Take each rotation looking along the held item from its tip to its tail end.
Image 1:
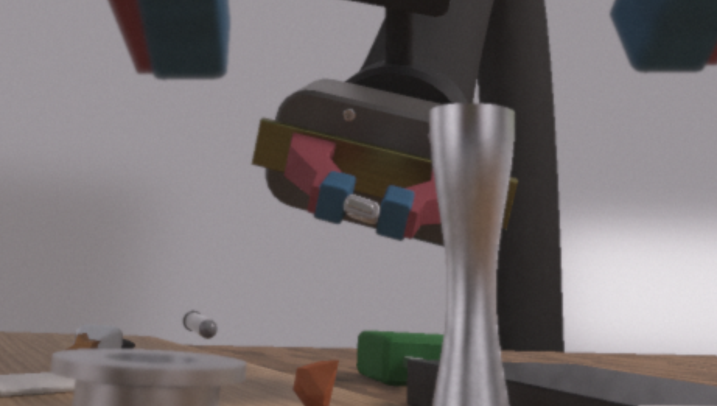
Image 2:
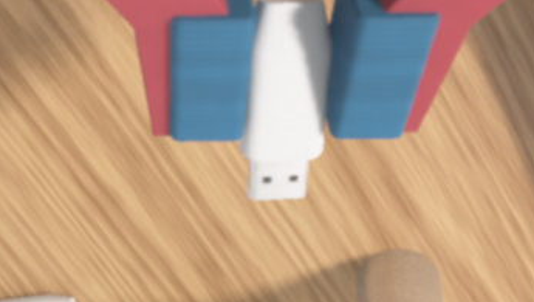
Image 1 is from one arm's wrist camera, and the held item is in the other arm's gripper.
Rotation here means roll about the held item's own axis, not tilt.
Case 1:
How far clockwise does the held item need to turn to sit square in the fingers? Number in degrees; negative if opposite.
-5
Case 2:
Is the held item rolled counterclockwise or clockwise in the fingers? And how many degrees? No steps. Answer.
5° clockwise
